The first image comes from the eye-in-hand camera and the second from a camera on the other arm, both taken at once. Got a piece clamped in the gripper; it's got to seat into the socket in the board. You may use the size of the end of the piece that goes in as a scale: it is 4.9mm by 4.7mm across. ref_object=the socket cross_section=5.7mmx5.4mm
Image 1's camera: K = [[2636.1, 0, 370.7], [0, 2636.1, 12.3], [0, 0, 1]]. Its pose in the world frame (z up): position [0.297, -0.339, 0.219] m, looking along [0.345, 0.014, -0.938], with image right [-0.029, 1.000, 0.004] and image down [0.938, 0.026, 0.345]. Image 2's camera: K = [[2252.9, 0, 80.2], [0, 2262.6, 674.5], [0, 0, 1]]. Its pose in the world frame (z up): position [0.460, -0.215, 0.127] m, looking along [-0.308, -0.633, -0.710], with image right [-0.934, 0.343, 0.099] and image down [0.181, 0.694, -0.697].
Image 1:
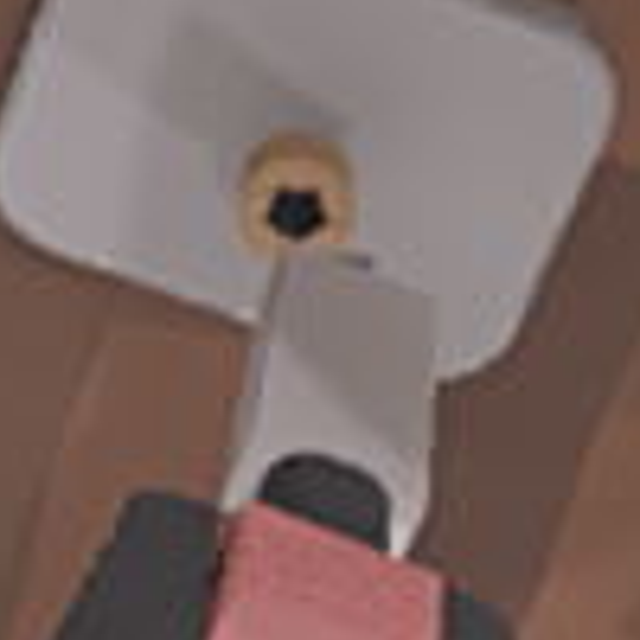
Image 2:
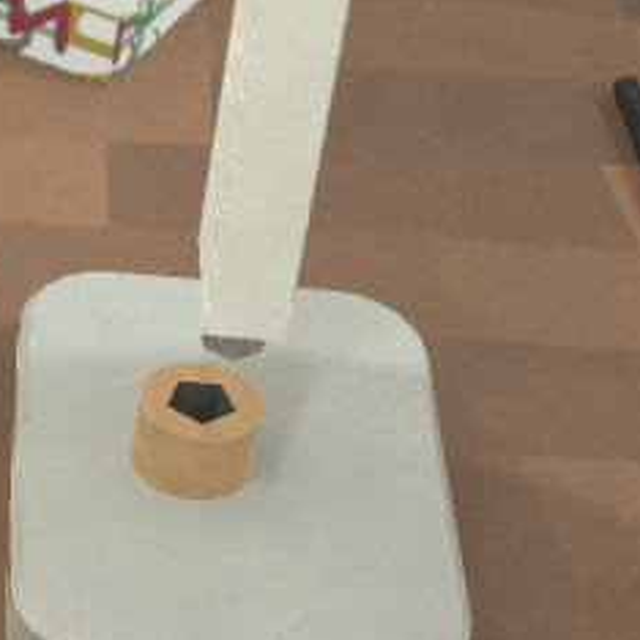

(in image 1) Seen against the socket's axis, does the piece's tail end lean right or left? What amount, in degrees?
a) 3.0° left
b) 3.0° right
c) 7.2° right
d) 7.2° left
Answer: a

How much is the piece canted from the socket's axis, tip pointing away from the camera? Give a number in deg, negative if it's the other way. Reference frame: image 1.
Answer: 1.1

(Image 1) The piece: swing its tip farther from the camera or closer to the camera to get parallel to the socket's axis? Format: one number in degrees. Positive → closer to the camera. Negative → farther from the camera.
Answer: 1.1

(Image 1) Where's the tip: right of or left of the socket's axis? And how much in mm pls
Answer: 5 mm right

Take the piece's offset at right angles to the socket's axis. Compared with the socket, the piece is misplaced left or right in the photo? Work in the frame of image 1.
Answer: Right

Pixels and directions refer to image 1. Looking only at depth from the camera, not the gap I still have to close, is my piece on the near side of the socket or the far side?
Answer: It's on the far side.
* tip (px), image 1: (353, 273)
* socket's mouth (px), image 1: (296, 213)
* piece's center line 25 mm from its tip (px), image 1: (334, 416)
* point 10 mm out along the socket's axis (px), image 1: (293, 264)
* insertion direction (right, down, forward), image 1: [0.00, -0.35, 0.94]
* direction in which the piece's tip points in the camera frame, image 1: [0.05, -0.33, 0.94]
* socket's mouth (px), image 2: (201, 401)
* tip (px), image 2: (231, 345)
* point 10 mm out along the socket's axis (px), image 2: (218, 300)
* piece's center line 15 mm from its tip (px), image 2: (260, 171)
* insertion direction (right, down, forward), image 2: [-0.10, 0.70, 0.71]
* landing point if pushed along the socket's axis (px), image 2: (213, 441)
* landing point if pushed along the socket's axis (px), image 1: (353, 224)

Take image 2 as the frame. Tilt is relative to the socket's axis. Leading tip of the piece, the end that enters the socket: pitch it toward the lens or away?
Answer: Away

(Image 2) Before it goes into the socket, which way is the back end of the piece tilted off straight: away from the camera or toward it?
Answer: The back end is tilted 3.2° away from the camera.
